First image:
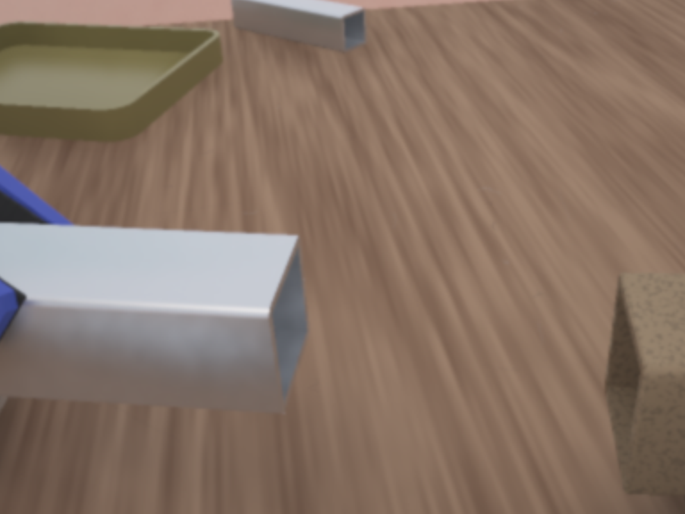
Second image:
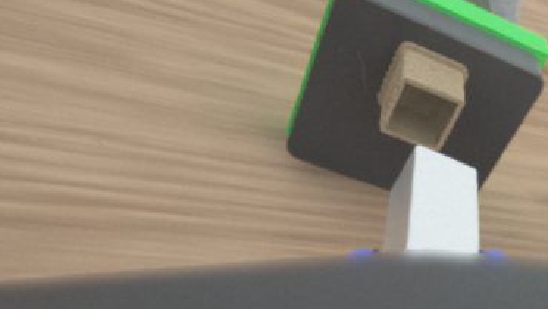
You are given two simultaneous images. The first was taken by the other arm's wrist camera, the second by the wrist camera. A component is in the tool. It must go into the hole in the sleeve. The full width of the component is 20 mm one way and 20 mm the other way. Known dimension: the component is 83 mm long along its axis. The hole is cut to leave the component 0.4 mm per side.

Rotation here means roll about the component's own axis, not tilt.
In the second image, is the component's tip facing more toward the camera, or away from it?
away

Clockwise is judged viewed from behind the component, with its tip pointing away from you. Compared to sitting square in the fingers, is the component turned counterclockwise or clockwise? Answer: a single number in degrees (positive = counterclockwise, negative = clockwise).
-25
